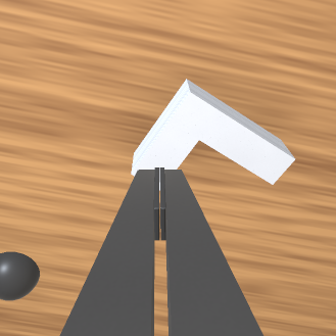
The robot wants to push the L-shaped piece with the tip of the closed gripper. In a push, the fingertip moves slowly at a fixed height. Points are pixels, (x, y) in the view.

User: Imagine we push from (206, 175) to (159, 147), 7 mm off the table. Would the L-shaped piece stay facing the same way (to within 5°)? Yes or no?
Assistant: No
